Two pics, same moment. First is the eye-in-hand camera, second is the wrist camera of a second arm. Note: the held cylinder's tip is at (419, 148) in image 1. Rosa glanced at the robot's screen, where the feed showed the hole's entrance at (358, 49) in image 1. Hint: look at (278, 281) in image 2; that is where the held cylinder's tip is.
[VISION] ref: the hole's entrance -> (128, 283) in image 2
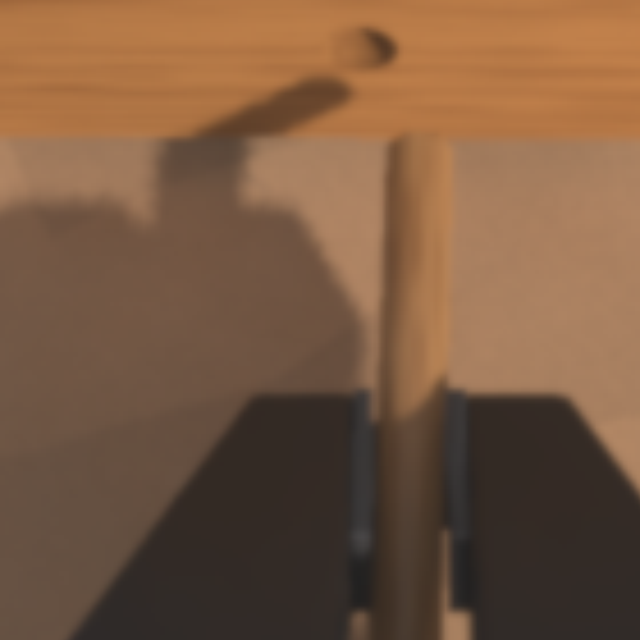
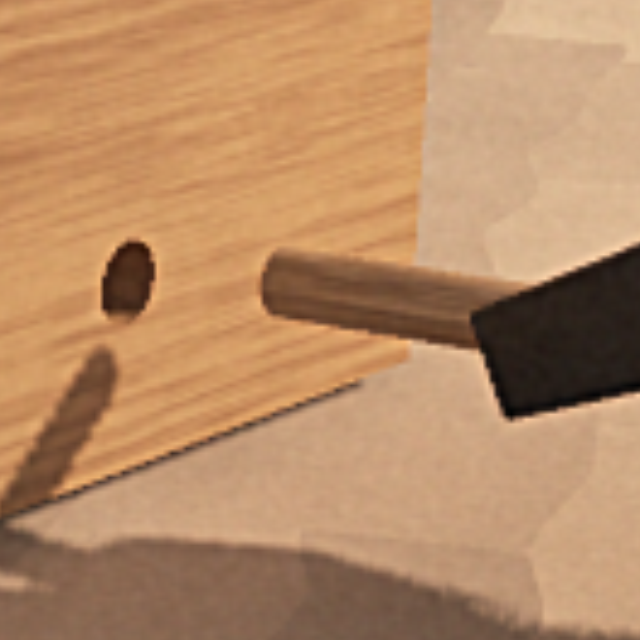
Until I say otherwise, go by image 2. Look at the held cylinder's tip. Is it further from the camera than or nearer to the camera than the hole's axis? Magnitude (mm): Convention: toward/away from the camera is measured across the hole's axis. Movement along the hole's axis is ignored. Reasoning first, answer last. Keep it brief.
Image 2: tip at (278, 281), hole at (128, 283)
Image 1: tip at (419, 148), hole at (358, 49)
Let g be the gap along the axis, d the offset away from image 2's camera, and s the offset downward in image 2
s ≈ -2.6 mm
In image 2 it looks 10.5 mm out along the axis: 0.82 g + 0.58 d = 10.5
In image 1 it looks 5.0 mm across the axis (right is positive): 0.97 d - 0.26 s = 5.0
Solving: g = 9.7 mm, d = 4.5 mm
Answer: Further, 4.5 mm
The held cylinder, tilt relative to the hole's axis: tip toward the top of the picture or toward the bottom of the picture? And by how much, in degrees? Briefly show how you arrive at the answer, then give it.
Tip at (278, 281)
10 mm back along its center line: (396, 300)
If it were straight, that would be at (396, 308)
The difference has a component of 7.6 px toward the top of the picture
At about 14.36 px/mm, that's 7.6 / 14.36 = 0.5 mm
Its back end leans asin(0.5 / 10) = 3° that way, so its tip points toward the bottom of the picture
Answer: Down, 3°
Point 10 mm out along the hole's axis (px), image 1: (354, 158)
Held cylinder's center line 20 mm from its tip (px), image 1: (413, 379)
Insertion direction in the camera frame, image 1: [0.02, -0.90, 0.44]
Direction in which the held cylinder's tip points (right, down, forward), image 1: [0.03, -0.87, 0.49]
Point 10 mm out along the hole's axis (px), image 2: (240, 309)
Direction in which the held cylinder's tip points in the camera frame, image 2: [-0.76, -0.17, 0.62]
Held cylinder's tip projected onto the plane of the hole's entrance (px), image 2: (170, 256)
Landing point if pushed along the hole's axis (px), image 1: (421, 42)
